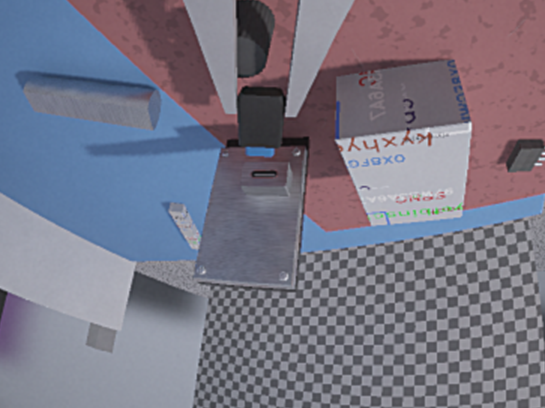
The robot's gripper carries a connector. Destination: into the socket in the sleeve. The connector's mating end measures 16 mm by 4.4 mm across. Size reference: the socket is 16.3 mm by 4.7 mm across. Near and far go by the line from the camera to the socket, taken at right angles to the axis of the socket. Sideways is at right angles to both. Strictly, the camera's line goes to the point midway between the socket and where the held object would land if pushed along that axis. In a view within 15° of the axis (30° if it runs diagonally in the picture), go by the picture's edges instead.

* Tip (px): (259, 153)
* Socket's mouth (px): (264, 173)
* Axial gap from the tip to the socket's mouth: 21.6 mm
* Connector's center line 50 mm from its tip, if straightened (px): (232, 92)
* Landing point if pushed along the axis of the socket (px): (268, 172)
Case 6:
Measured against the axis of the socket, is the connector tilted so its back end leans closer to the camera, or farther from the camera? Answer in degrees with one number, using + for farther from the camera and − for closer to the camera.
-7.4
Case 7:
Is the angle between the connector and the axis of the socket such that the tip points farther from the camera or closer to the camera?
Farther
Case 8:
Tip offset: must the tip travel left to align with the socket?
Yes
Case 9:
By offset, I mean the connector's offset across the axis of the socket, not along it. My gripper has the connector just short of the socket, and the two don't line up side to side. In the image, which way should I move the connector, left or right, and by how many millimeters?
Left, 2.6 mm
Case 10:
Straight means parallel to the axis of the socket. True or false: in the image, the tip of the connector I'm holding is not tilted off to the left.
False
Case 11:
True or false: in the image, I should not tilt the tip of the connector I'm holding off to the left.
True
